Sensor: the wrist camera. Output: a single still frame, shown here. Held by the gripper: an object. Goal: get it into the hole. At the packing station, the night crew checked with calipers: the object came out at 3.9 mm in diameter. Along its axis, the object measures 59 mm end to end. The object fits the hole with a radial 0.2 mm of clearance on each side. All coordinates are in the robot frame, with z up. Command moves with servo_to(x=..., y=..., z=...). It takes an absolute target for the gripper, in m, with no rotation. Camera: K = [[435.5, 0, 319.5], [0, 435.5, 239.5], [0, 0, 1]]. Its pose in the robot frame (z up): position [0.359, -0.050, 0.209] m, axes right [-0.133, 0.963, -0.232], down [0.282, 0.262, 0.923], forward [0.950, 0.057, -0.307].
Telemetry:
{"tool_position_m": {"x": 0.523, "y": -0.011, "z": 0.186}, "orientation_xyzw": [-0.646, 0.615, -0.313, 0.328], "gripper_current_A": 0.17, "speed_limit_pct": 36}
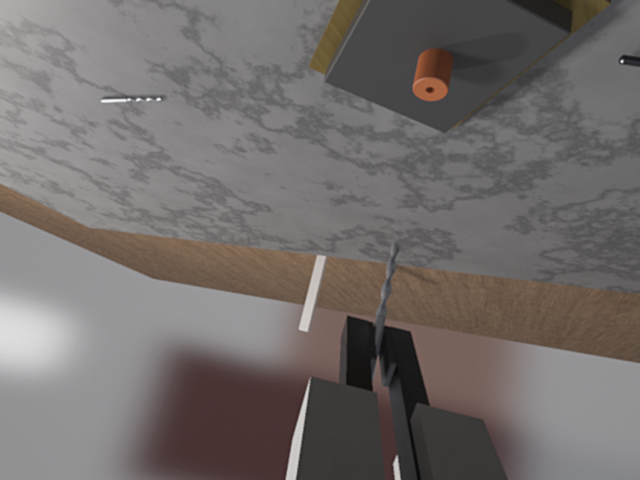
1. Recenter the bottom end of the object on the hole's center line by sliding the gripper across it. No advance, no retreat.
servo_to(x=0.520, y=-0.010, z=0.186)
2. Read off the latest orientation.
[-0.646, 0.615, -0.313, 0.328]
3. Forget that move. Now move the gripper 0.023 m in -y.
servo_to(x=0.523, y=-0.034, z=0.186)
